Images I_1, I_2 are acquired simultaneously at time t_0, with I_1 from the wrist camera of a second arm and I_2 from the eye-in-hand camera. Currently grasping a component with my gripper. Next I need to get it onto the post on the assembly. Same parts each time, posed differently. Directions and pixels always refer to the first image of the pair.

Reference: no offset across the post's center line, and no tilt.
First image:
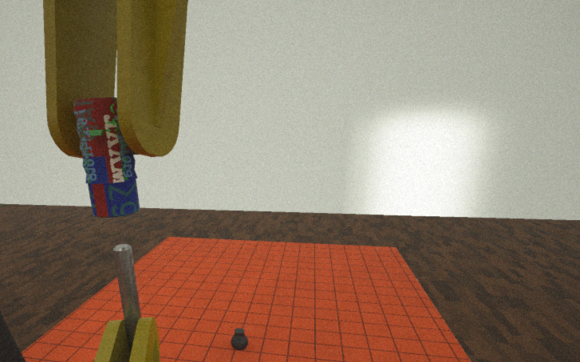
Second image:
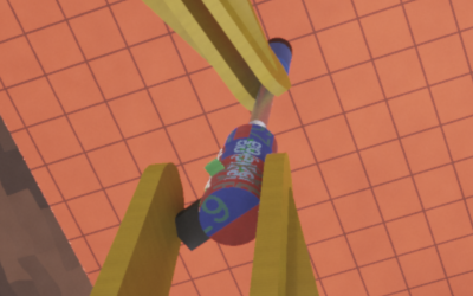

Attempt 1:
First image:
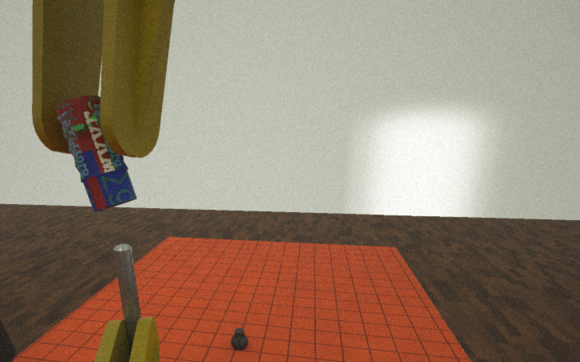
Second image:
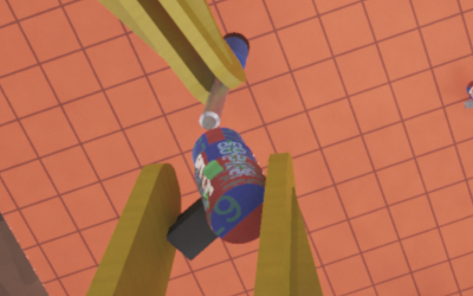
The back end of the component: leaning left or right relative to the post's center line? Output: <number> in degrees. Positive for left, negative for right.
11.0

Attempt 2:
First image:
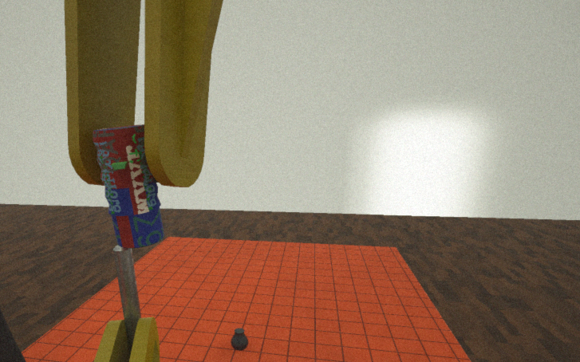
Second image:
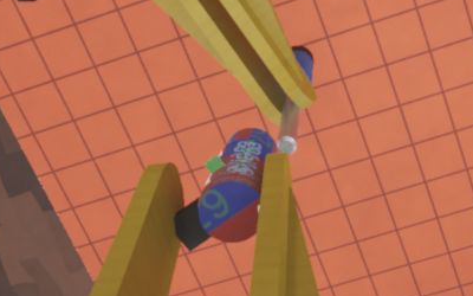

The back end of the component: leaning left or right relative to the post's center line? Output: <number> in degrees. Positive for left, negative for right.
3.0
